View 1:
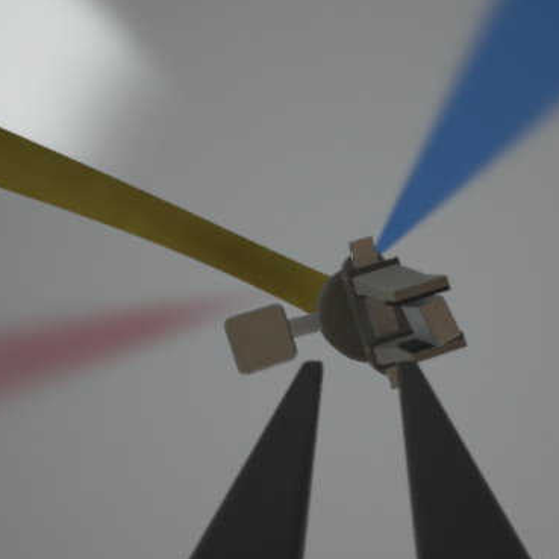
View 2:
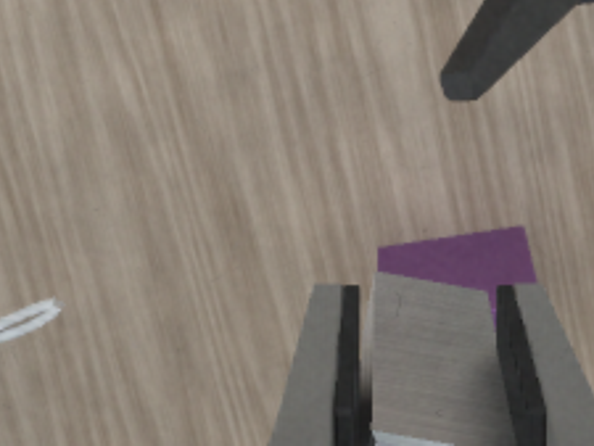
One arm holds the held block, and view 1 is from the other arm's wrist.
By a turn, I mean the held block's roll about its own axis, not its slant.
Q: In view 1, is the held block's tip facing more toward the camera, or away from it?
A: Toward
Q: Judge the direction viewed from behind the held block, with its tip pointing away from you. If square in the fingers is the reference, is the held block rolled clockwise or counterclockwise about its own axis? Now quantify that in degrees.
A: 10.4° clockwise
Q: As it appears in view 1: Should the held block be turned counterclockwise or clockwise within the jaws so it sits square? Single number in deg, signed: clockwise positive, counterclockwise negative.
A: +10.4
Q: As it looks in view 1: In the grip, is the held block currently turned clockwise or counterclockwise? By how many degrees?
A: 10.4° counterclockwise
